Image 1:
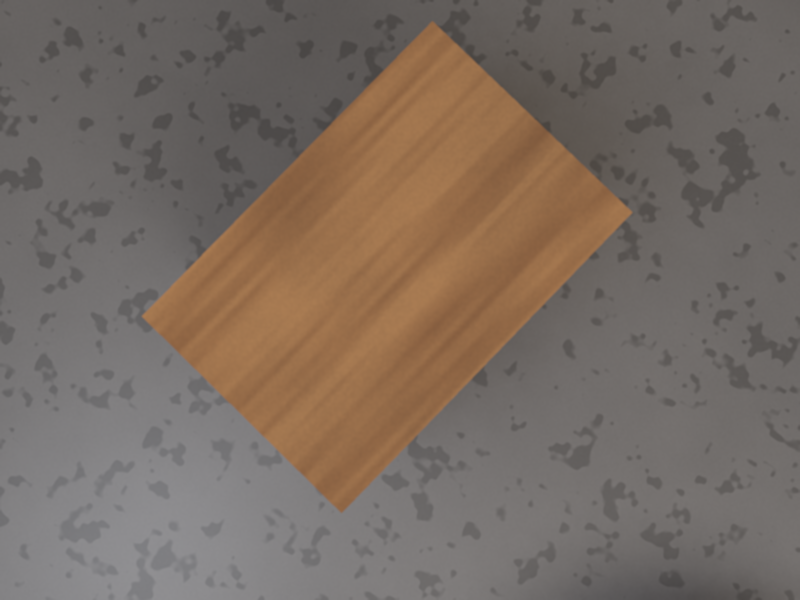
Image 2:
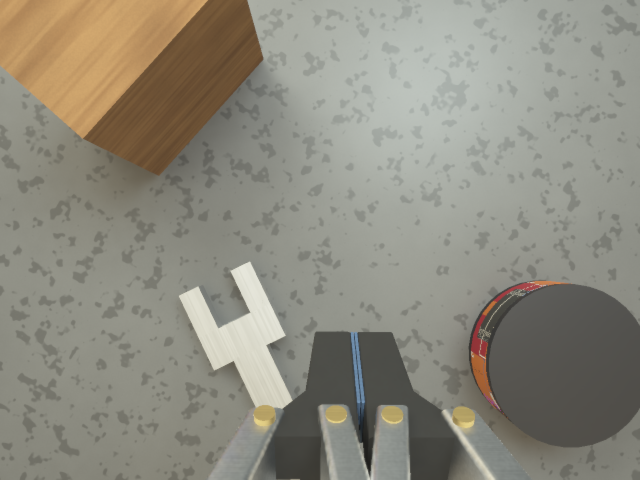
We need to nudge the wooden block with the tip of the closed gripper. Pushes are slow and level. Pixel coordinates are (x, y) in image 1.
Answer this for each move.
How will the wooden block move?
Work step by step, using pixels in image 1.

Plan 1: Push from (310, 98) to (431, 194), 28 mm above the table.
Center of mass: (390, 278)
Looking along the push, its line passes 29 mm left of the center of mass.
Pushing on the left turns it clockwise.
Answer: It slides, and turns clockwise by about 30° (seen from above).
